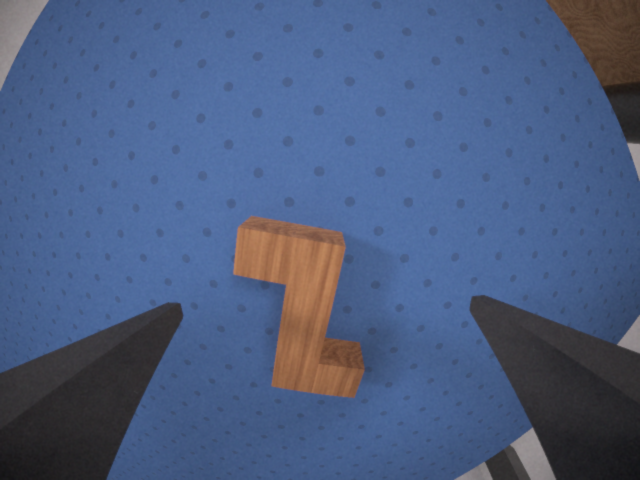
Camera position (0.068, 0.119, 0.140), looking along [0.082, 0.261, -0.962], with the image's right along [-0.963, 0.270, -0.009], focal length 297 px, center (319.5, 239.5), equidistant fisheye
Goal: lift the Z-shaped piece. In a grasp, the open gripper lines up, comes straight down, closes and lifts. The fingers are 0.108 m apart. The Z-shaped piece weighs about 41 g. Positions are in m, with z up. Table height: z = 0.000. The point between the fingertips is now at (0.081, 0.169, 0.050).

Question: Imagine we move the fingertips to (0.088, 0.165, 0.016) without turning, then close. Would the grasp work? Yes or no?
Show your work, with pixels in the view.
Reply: Open fingertips: (195, 272) and (424, 267)
Their height above the table: 0.016 m
Way in: clear.
The fingers overlap it by 0.008 m from their tips.
Width at the pads: 0.046 m
Once gripped, the pads press on it about 10° from head-on.
Weight: about 41 g
Center of mass: (304, 314), 0.026 m horizontally from the middle of where it's gripped
The pads can hold that.
Answer: Yes

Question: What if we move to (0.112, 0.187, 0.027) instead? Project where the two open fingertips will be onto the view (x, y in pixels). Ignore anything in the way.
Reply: (167, 329) and (388, 331)

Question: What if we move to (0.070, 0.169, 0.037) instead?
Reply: (215, 289) and (477, 280)
